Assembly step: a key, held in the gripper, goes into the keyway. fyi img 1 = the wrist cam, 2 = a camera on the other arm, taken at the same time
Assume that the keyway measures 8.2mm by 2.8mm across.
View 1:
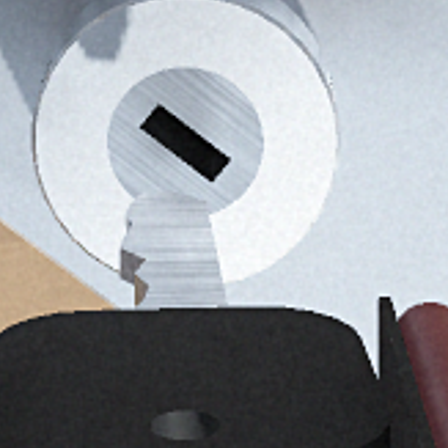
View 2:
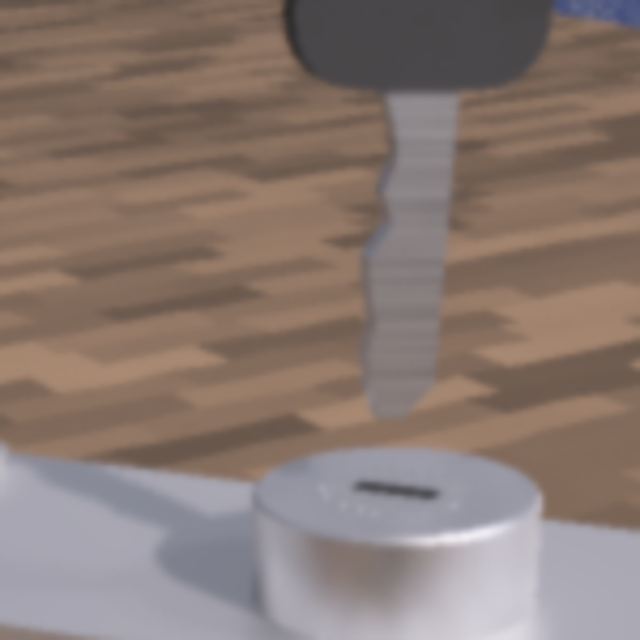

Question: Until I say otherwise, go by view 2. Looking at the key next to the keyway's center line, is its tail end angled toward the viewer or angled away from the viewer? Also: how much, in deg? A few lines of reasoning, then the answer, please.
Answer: If it were straight, the key would be seen about 73° from end-on
It's seen about 77° from end-on
Its tail end leans 77 - 73 = 4° away from the viewer, so its tip points toward the viewer
=> Away, 4°
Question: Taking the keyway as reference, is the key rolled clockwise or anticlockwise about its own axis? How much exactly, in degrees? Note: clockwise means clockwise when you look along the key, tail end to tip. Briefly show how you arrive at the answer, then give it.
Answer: Across its tip, its midline runs from (375, 415) to (399, 414)
Matched to the keyway, that would run from (375, 413) to (399, 416)
So it's rolled about 39° anticlockwise
=> Anticlockwise, 39°
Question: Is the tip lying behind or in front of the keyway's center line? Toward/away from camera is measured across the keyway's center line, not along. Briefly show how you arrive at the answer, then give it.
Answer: View 2: tip at (387, 415), keyway at (396, 490)
View 1: tip at (158, 205), keyway at (185, 143)
Let g be the gap along the axis, d the offset away from view 2's camera, and s the offset to the right in view 2
s ≈ -1.0 mm
In view 2 it looks 6.9 mm out along the axis: 0.95 g + 0.32 d = 6.9
In view 1 it looks 5.3 mm out along the axis: 0.3 g - 0.92 d + 0.27 s = 5.3
Solving: g = 8.4 mm, d = -3.3 mm
=> In front
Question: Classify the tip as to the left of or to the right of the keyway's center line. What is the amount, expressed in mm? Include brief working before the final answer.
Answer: Tip at (387, 415), keyway at (396, 490)
Gap along the axis ≈ 8.4 mm
Pushed straight in, it lands at (384, 501)
Its miss has a component of 10.9 px to the left
Scale that way ≈ 10.68 px/mm
Offset = 10.9 / 10.68 = 1.0 mm
=> Left, 1.0 mm
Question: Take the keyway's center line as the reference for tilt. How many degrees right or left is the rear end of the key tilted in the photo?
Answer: 3° right.
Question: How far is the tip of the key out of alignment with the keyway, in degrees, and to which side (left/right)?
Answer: 3 degrees, left
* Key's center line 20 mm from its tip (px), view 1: (167, 286)
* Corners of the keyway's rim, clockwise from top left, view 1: (158, 103), (231, 159), (211, 183), (139, 127)
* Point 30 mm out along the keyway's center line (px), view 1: (176, 269)
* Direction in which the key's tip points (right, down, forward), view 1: [-0.03, -0.12, 0.99]
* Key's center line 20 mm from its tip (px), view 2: (404, 196)
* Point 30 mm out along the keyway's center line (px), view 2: (405, 173)
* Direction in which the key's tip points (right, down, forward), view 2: [-0.03, 0.93, 0.36]
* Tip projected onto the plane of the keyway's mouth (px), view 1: (161, 173)
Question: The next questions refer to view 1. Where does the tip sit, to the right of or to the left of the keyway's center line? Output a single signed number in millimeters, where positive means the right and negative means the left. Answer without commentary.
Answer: -1.9
